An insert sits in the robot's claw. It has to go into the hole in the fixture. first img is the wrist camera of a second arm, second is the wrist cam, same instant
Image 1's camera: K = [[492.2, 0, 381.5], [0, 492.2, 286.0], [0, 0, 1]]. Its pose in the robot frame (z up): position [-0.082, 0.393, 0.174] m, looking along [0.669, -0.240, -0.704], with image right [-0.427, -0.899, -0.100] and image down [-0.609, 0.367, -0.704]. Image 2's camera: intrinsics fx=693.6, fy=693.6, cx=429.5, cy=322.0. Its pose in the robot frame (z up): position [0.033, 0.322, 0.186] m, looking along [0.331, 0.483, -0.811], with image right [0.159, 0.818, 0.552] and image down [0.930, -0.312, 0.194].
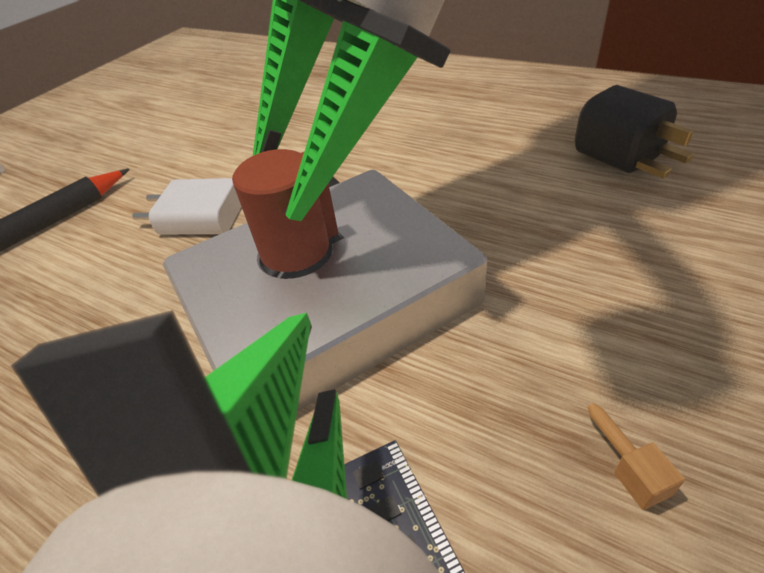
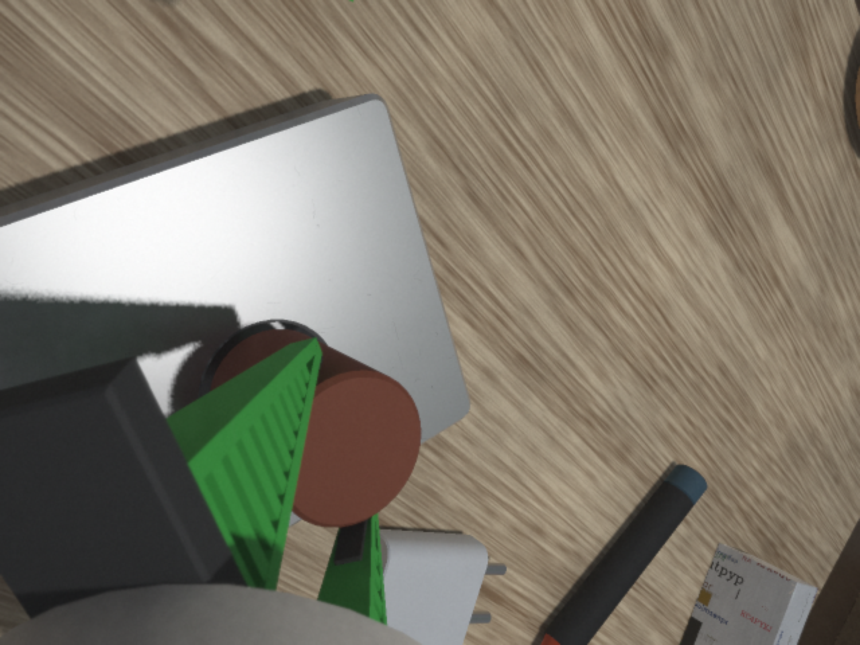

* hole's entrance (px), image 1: x=295, y=251
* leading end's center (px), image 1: x=294, y=249
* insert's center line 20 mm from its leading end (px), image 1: x=284, y=215
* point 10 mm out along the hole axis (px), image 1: x=290, y=235
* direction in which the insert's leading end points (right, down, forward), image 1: [0.10, 0.70, 0.71]
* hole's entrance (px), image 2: x=272, y=390
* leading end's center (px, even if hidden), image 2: x=273, y=392
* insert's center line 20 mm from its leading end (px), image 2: x=306, y=416
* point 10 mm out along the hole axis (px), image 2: x=287, y=402
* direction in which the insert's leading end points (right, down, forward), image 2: [-0.55, -0.19, 0.81]
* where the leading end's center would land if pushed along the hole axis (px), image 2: x=271, y=390
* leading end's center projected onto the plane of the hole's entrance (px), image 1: x=295, y=251
